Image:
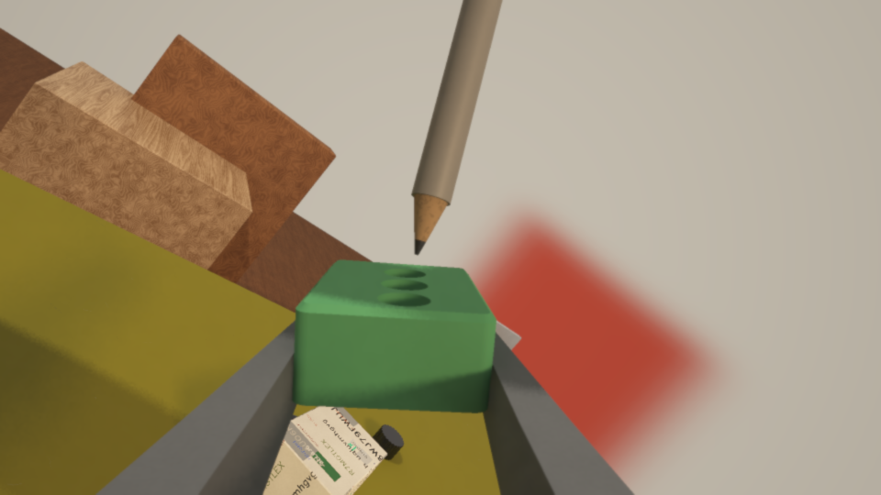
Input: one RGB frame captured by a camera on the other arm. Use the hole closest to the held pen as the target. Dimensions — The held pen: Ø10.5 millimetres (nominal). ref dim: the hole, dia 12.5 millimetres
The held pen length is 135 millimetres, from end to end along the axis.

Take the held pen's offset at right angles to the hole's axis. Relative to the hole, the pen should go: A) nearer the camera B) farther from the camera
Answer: B
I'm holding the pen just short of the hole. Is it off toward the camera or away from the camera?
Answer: It's off toward the camera.
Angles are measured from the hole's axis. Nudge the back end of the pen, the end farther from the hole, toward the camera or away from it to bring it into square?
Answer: Toward the camera
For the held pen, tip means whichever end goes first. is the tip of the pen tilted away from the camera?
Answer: no
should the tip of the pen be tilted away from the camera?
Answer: yes
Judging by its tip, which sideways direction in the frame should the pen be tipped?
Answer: Right
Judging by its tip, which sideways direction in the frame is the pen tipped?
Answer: Left
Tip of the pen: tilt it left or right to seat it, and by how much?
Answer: Right by 10°
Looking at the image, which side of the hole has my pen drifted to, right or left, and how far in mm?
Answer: Right, 2.5 mm
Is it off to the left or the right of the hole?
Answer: right
